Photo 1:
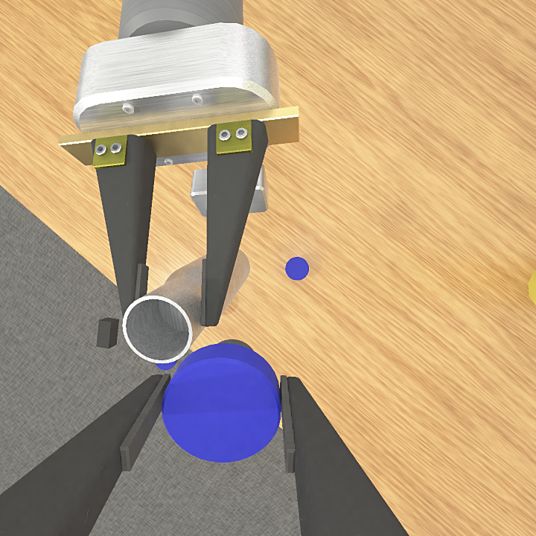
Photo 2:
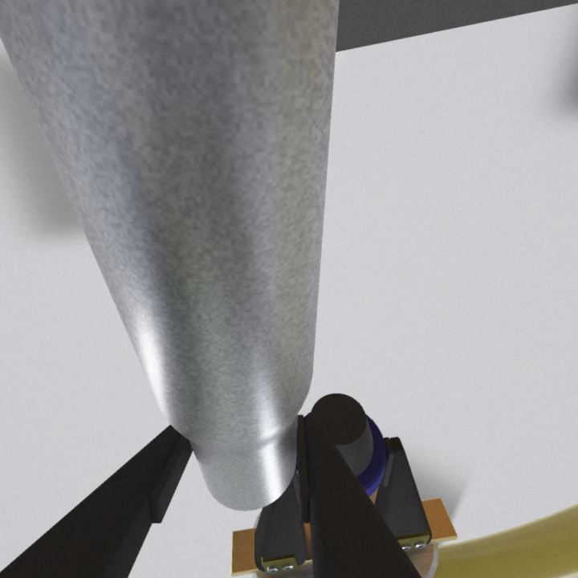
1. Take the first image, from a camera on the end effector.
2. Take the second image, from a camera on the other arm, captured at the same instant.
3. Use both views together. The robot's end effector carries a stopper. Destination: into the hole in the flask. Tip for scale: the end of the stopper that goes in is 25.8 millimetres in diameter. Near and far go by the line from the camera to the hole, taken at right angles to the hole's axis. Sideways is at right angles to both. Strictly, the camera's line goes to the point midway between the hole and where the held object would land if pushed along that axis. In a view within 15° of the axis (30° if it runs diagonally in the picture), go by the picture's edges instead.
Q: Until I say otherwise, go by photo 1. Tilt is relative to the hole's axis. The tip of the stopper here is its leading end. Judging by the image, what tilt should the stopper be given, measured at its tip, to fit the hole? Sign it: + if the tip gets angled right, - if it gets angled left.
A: 4.8°

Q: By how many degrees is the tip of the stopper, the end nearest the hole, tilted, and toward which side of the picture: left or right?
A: 4.8° to the left

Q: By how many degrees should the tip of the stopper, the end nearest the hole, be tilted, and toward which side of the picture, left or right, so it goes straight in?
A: 4.8° to the right

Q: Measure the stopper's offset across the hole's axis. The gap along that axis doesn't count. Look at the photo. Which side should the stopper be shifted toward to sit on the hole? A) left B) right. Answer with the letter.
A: A

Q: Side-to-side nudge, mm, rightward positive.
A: -31.9 mm

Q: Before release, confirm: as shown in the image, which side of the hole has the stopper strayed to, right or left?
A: Right
